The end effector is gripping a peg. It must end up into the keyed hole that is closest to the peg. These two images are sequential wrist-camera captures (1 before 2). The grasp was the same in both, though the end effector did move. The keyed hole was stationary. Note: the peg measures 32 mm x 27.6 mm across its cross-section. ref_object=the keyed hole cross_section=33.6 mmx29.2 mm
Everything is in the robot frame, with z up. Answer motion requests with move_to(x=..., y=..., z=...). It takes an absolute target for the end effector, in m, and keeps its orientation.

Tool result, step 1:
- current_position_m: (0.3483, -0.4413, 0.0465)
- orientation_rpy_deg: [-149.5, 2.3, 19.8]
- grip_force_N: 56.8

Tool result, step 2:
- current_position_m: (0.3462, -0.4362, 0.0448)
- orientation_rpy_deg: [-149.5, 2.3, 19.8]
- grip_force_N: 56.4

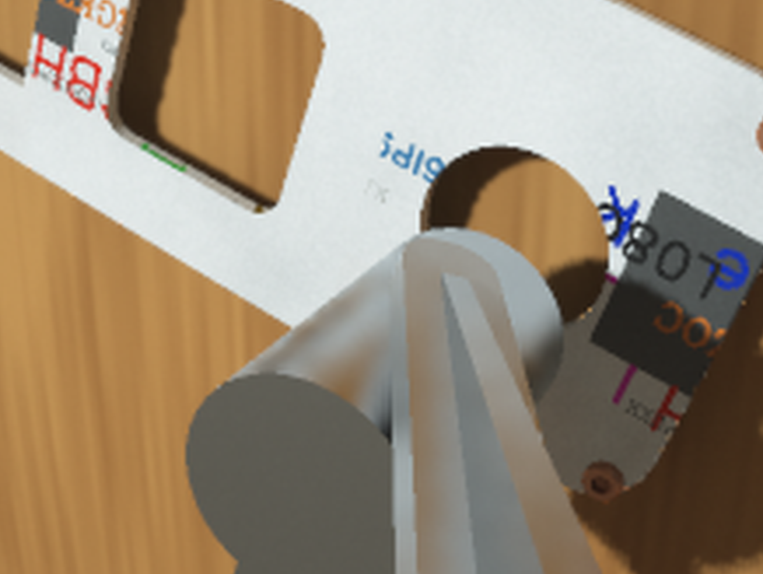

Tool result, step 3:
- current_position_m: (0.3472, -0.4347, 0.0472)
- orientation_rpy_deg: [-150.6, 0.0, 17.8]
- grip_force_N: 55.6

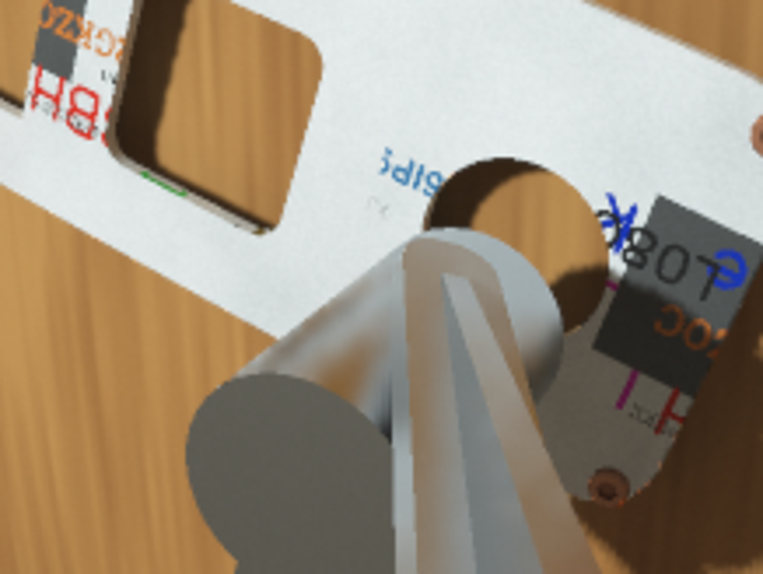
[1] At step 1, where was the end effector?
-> (0.3483, -0.4413, 0.0465)
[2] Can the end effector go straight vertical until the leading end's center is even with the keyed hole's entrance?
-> move_to(x=0.3472, y=-0.4347, z=0.0257)
